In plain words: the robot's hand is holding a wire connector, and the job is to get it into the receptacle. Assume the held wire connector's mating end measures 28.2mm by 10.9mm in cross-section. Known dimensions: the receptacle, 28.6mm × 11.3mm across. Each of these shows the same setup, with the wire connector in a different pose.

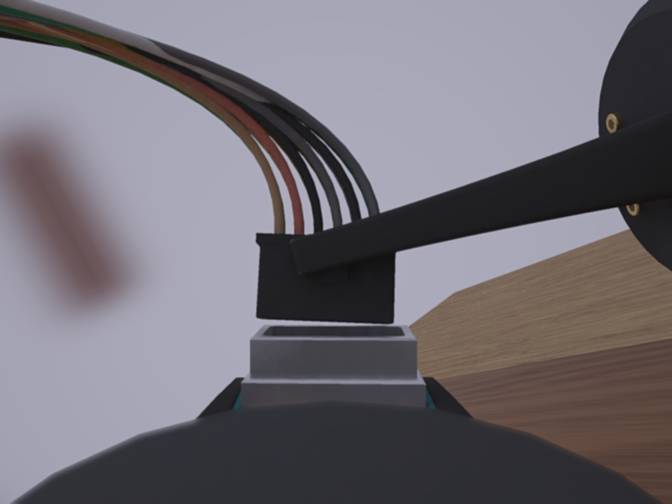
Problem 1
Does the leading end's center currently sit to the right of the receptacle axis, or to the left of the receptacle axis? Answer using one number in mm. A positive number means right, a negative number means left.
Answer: -1.9
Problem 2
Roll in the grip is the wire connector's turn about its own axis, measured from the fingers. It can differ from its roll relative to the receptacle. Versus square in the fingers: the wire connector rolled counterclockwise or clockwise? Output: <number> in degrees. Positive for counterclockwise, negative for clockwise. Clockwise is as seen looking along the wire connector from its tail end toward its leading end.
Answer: 0
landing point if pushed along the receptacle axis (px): (325, 329)

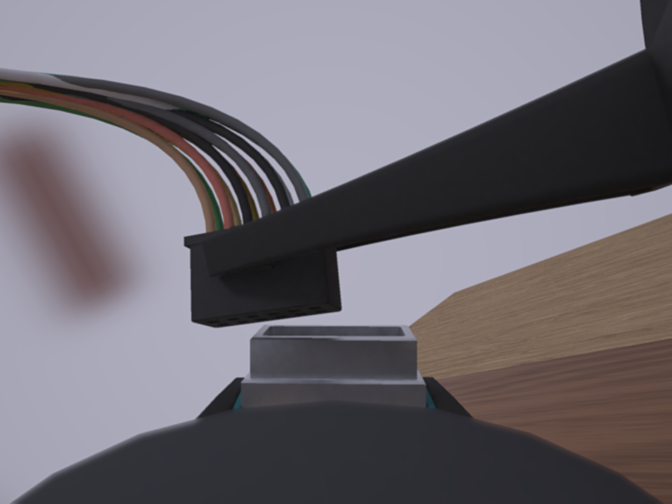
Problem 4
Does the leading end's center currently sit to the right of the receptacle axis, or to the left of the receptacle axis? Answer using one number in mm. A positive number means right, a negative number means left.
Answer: -13.5
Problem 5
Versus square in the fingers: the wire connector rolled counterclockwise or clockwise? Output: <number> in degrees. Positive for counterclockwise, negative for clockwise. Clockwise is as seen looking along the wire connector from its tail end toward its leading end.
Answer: 12
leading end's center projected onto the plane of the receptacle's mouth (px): (267, 336)

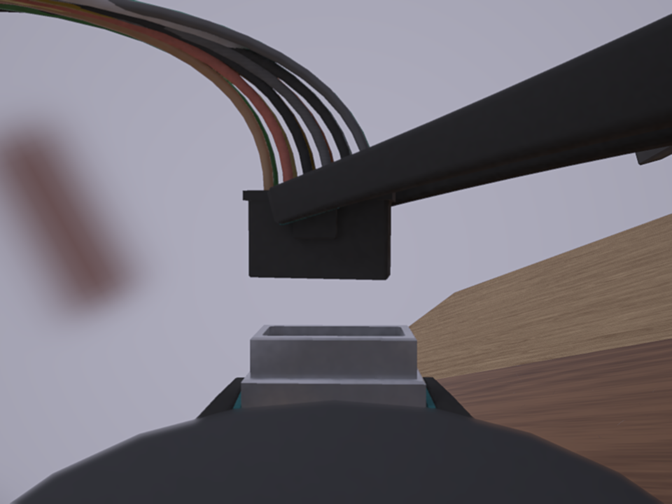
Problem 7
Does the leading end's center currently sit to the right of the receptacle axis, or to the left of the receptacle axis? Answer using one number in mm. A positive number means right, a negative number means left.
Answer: -2.7
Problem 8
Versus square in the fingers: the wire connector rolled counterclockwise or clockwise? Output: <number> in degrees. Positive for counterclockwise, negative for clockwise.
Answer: 9
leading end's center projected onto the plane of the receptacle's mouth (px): (321, 330)

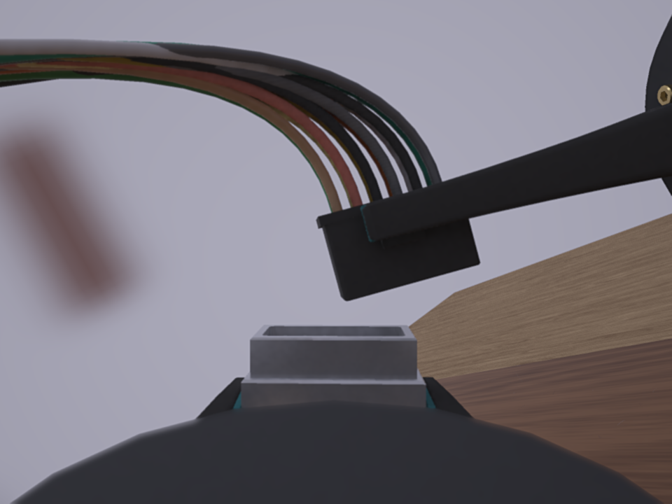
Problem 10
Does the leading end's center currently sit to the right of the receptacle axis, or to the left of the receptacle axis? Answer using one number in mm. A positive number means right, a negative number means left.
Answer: 15.3
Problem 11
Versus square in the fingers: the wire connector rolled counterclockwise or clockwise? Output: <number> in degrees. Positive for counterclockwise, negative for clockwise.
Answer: 1
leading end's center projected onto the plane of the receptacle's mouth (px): (408, 331)

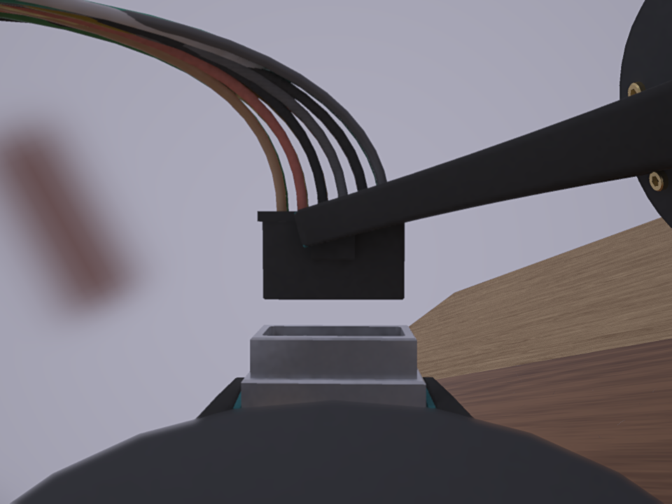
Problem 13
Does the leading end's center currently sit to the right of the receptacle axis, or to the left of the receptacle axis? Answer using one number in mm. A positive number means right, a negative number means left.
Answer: 0.0
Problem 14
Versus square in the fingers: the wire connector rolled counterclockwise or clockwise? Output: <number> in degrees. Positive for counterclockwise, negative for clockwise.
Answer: 0
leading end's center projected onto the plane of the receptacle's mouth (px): (334, 330)

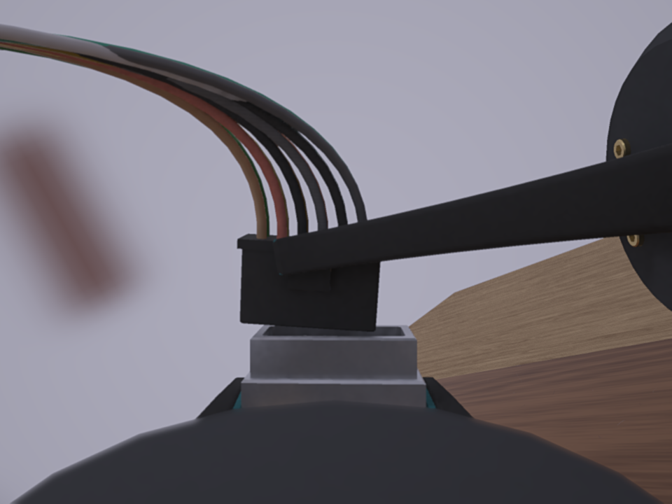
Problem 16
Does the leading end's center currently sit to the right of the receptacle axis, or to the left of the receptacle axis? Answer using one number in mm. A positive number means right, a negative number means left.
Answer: -5.3
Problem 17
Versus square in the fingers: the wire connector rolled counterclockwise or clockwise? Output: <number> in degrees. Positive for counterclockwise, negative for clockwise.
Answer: 0
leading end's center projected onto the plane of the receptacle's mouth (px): (309, 327)

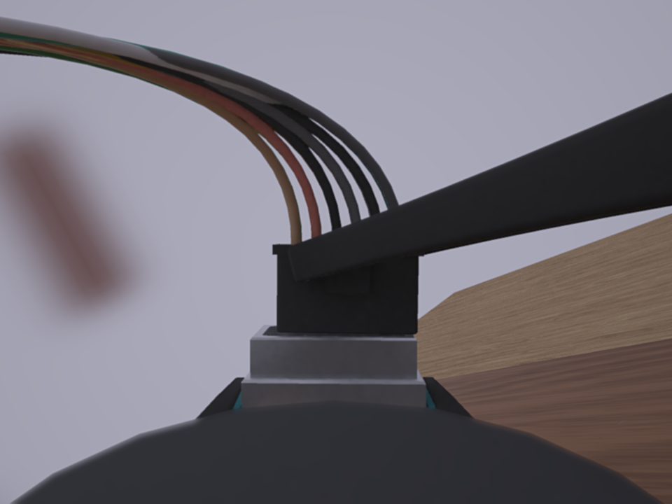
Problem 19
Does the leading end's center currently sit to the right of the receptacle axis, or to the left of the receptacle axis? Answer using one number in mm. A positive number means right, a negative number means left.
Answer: 2.6
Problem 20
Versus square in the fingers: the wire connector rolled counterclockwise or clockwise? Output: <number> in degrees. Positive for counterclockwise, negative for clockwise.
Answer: 25
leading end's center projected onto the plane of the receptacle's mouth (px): (346, 330)
